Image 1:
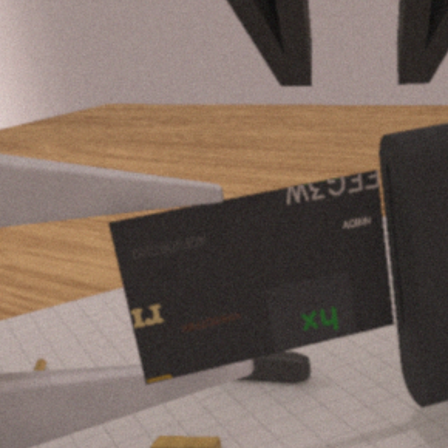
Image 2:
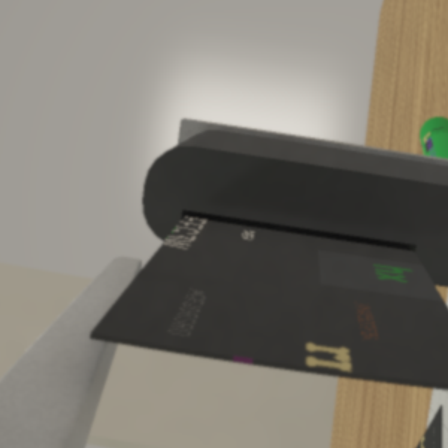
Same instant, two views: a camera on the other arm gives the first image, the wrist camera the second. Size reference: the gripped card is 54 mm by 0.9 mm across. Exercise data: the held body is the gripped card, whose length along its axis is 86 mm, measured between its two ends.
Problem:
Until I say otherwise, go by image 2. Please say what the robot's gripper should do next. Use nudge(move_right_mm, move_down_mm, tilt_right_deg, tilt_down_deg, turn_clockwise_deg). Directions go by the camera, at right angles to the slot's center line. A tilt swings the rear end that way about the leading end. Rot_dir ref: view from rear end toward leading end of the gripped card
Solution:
nudge(-0.1, 0.1, 0, 0, 0)
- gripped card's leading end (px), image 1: (386, 249)
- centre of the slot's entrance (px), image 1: (395, 247)
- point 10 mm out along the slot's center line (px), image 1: (367, 253)
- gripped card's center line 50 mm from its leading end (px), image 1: (240, 281)
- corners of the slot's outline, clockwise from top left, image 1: (385, 163), (389, 164), (405, 326), (402, 323)
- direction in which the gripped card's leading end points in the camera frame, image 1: [0.94, -0.23, 0.24]
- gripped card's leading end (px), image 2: (299, 236)
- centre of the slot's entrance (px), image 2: (298, 233)
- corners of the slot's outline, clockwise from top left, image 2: (182, 209), (416, 244), (414, 257), (180, 222)
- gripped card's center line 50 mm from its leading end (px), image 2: (297, 294)
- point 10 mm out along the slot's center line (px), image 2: (298, 242)
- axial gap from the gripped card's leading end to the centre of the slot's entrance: 3.5 mm
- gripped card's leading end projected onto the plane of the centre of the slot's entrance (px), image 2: (299, 233)
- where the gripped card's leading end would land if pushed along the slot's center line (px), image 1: (396, 247)
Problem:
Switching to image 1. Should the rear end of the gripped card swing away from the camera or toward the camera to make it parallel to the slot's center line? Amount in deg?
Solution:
0.0 degrees
